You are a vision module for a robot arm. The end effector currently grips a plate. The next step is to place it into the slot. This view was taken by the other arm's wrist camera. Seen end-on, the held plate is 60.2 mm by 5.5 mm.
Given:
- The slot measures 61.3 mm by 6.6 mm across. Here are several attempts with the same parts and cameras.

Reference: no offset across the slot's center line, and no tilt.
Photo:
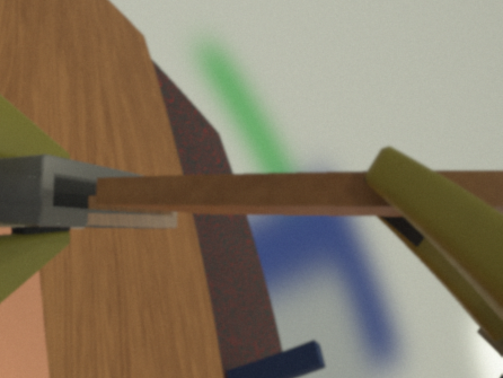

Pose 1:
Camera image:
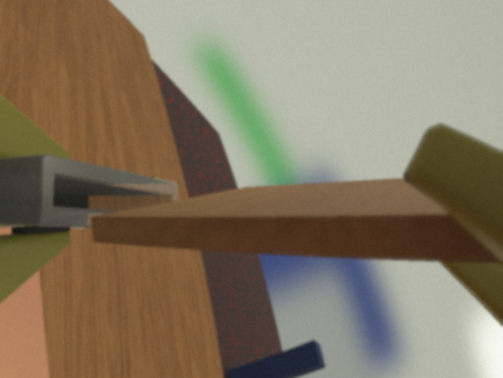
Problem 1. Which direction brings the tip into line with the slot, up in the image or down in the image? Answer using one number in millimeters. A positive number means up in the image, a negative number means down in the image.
+3
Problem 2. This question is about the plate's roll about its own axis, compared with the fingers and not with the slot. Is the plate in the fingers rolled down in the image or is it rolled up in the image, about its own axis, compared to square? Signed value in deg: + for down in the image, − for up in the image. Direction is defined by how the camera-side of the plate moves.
+10
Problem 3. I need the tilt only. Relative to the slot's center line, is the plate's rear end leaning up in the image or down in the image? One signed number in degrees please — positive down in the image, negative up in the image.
-1
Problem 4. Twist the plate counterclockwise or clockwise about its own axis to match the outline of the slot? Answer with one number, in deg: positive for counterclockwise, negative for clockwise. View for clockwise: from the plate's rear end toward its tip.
-10
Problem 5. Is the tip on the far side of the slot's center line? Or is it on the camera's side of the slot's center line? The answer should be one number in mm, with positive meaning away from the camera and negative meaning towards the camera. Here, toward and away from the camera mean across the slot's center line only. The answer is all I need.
0
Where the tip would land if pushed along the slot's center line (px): (126,209)
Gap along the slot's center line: 17 mm

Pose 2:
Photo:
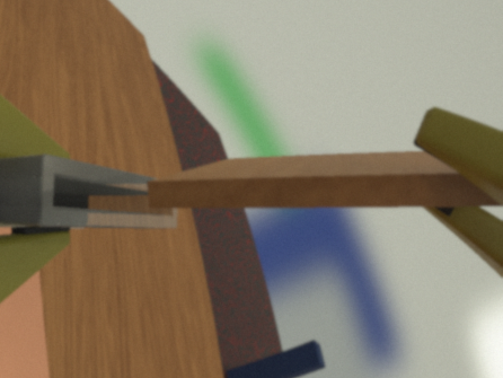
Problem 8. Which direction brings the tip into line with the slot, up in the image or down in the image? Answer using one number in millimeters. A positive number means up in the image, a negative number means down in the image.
-6
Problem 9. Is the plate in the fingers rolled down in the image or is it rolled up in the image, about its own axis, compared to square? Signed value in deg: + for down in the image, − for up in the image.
+13
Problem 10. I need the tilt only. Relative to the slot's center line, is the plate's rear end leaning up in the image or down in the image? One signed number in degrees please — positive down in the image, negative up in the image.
-1
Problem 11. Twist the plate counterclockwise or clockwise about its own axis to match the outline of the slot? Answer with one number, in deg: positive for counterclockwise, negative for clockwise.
-13
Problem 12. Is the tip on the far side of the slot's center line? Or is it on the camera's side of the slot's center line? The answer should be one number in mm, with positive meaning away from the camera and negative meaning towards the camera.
+5
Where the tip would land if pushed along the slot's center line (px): (134,179)
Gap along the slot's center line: 20 mm

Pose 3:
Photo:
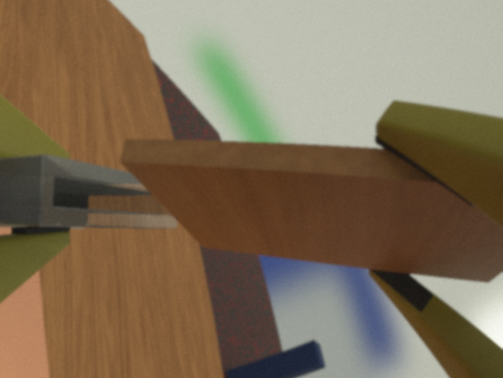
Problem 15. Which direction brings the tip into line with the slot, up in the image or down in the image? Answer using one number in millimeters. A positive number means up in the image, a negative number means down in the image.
+1
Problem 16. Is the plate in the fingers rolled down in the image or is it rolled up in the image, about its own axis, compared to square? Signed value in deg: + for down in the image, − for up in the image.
+6
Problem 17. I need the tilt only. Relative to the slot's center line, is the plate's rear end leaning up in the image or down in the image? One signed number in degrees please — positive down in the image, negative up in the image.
+5
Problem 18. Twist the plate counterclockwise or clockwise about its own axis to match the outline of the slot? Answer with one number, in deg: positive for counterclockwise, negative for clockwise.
+19
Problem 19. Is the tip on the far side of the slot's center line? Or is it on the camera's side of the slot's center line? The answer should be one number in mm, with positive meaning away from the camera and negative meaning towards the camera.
+2
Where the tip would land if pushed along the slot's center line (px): (131,203)
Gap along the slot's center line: 13 mm
